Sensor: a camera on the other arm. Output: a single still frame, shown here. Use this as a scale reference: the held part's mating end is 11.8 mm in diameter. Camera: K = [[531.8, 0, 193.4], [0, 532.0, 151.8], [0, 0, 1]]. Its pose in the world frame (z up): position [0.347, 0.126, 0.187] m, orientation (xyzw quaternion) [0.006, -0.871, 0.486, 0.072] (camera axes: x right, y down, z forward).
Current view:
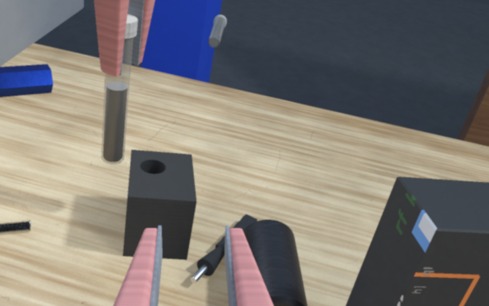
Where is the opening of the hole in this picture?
x=153, y=166
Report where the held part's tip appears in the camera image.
x=112, y=158
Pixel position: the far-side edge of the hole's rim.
x=153, y=159
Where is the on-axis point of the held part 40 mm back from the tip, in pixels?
x=116, y=88
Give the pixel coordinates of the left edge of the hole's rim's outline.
x=140, y=165
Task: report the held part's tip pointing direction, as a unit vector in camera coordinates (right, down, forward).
[-0.13, 0.85, 0.52]
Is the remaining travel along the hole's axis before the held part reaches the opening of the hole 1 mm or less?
Yes
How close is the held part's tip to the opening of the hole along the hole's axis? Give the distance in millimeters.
0.2 mm
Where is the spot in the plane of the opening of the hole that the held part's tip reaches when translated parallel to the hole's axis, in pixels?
x=112, y=158
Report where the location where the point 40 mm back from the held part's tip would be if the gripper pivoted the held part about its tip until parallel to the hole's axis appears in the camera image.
x=116, y=88
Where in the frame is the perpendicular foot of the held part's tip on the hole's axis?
x=153, y=166
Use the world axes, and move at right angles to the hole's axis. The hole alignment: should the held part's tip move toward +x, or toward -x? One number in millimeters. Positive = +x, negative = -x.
-20.9
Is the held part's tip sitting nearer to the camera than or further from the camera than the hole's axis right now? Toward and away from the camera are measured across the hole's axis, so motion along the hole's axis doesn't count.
Further
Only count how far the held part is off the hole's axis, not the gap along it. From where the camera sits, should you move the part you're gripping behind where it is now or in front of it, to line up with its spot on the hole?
In front
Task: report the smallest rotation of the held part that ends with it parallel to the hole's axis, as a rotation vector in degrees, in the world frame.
[0, 0, 0]
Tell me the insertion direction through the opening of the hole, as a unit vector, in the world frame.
[0.00, 0.00, -1.00]
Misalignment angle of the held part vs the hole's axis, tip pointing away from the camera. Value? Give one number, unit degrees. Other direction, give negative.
0
